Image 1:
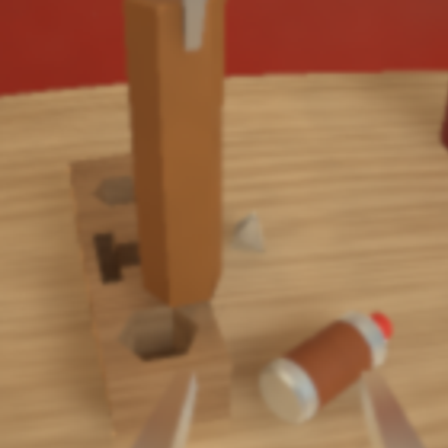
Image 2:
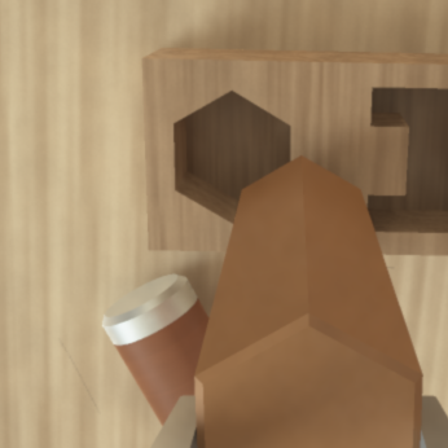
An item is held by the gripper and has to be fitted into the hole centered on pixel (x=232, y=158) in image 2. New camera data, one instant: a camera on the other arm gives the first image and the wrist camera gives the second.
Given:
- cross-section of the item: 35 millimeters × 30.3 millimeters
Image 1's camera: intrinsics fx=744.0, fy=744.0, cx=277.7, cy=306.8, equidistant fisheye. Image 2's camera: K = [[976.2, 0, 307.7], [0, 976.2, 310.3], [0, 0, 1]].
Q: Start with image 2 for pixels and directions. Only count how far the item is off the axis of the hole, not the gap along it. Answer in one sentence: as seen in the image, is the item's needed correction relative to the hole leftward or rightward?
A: Its needed correction is leftward.
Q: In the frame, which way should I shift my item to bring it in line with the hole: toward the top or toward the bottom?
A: top
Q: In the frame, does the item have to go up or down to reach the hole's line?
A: It has to go up in the frame.
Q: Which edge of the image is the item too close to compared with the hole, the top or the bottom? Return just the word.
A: bottom
